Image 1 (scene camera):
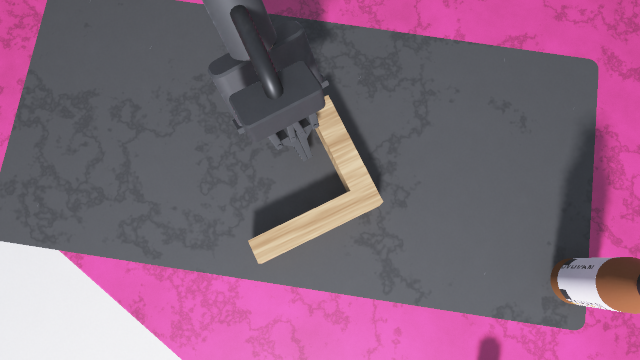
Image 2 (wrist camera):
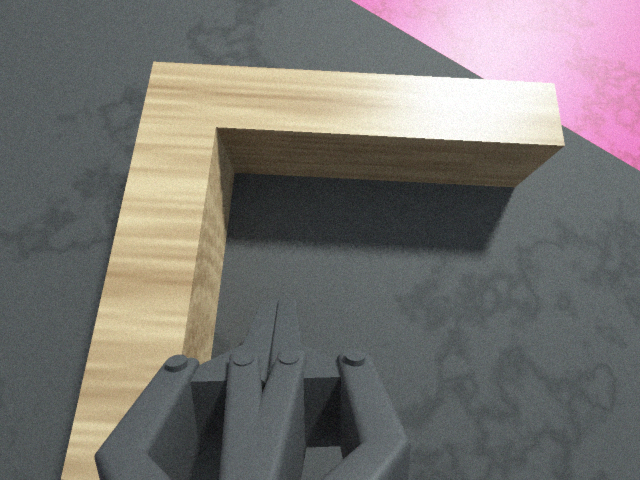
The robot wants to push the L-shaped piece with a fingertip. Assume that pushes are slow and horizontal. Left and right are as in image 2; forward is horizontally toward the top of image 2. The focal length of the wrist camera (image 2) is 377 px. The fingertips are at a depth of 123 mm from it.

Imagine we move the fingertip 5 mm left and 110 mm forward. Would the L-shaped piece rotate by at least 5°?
No.
